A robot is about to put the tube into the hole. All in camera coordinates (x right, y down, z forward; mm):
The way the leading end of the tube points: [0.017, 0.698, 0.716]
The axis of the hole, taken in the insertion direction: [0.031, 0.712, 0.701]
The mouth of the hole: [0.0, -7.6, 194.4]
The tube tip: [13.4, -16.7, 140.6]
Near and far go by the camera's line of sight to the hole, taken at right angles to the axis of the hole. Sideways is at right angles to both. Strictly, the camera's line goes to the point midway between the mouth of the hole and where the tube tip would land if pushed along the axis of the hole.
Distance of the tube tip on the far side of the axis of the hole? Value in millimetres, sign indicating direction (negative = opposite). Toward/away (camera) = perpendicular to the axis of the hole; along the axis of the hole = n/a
-31.5

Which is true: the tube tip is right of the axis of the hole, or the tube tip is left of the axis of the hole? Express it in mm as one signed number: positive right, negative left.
15.5

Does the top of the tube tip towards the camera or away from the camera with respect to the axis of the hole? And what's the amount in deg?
1° towards

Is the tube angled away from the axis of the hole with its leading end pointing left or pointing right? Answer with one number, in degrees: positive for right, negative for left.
-1
